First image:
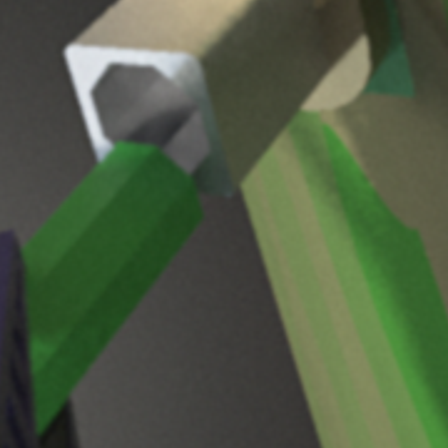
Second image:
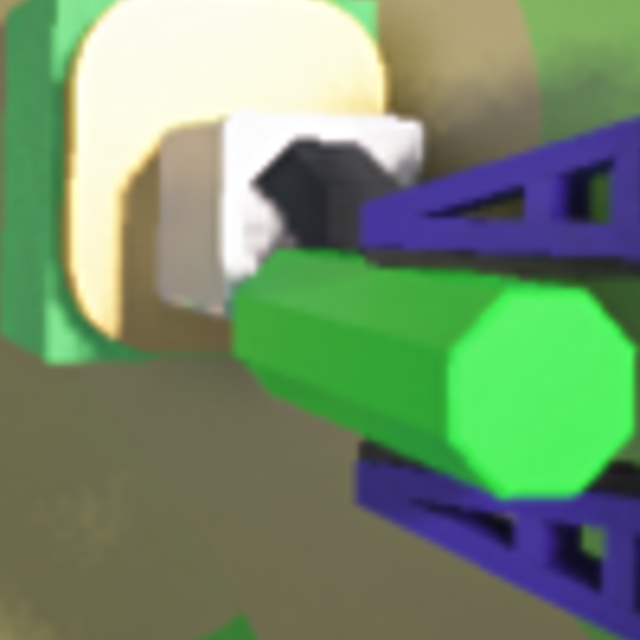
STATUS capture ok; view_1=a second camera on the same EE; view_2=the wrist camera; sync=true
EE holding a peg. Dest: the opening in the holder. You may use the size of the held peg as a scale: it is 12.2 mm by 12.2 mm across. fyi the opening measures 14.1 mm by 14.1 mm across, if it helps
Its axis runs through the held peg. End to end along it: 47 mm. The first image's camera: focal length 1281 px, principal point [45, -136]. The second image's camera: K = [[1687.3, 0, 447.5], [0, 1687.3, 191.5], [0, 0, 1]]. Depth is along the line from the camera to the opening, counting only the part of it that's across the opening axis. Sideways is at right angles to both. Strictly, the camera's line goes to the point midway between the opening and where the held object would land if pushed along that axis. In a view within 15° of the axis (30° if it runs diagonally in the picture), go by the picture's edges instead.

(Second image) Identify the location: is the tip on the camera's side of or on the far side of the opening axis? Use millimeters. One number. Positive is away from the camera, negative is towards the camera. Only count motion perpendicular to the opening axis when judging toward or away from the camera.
-1
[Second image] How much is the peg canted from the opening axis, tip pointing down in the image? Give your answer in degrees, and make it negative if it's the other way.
-1
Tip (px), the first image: [153, 188]
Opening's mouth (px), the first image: [148, 120]
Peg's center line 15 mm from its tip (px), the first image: [80, 276]
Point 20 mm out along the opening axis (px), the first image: [42, 232]
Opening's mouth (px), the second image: [324, 218]
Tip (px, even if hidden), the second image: [302, 322]
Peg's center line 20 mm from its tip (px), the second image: [386, 347]
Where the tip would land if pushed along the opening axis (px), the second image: [301, 322]
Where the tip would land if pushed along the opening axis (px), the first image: [154, 186]
